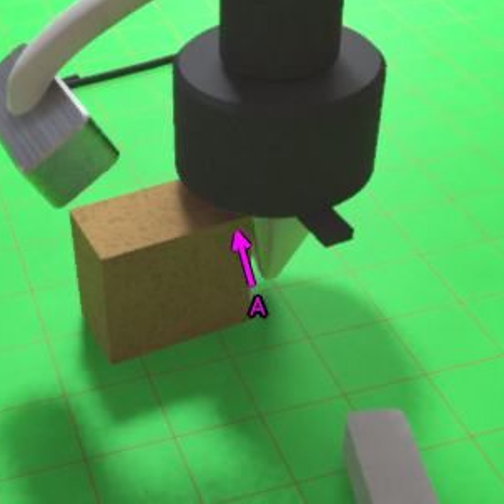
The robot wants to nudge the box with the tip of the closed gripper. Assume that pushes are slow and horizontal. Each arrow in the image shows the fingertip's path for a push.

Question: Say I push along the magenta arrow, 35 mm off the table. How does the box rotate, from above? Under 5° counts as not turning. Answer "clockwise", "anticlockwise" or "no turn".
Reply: anticlockwise
